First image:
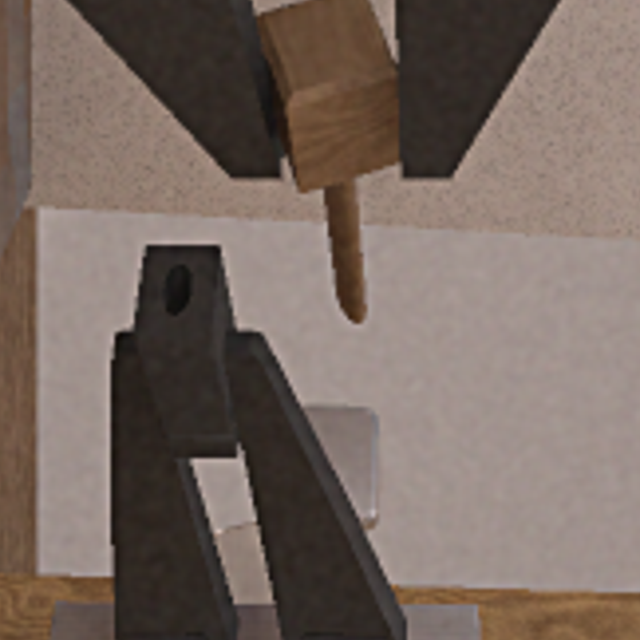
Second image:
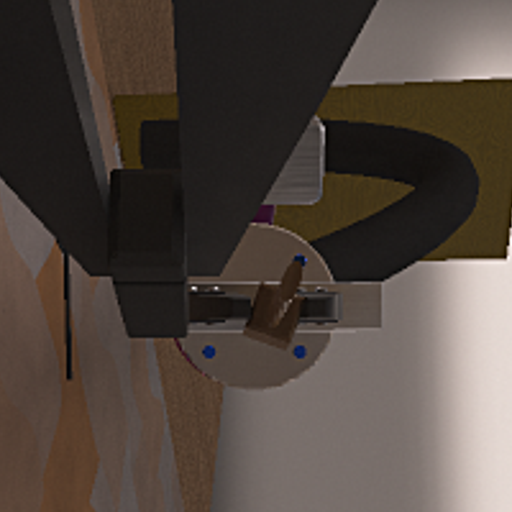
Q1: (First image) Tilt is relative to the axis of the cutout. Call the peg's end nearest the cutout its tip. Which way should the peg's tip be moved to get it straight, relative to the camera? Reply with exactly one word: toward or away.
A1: toward
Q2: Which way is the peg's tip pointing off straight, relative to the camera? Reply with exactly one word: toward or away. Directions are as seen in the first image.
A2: away
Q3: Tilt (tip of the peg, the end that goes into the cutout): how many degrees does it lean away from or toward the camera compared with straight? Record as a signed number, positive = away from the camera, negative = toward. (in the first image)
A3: 10°
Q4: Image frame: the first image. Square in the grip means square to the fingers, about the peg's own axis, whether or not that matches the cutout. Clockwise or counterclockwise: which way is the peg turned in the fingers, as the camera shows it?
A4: counterclockwise
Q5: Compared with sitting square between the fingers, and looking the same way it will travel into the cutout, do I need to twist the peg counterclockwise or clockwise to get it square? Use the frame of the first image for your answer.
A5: clockwise
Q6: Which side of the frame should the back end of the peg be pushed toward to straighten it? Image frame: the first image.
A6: Right
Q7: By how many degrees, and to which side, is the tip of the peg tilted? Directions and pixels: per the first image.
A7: 2° to the right
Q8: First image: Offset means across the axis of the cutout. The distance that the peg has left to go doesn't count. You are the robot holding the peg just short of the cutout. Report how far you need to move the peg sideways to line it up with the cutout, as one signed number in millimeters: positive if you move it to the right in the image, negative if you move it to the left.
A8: -23.8 mm
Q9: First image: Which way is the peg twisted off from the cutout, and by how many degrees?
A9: Counterclockwise, 20°
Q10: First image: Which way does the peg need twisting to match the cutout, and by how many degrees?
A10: Clockwise, 20°
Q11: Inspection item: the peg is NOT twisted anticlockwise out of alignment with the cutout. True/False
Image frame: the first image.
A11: False
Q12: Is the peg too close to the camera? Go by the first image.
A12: Yes.
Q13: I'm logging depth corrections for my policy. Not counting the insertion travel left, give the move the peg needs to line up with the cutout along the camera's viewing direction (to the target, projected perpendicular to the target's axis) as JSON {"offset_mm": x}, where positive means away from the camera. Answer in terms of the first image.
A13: {"offset_mm": 10.1}
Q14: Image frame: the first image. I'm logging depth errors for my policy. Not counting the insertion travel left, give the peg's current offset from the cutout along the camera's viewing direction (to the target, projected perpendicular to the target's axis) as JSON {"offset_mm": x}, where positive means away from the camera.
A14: {"offset_mm": -10.1}
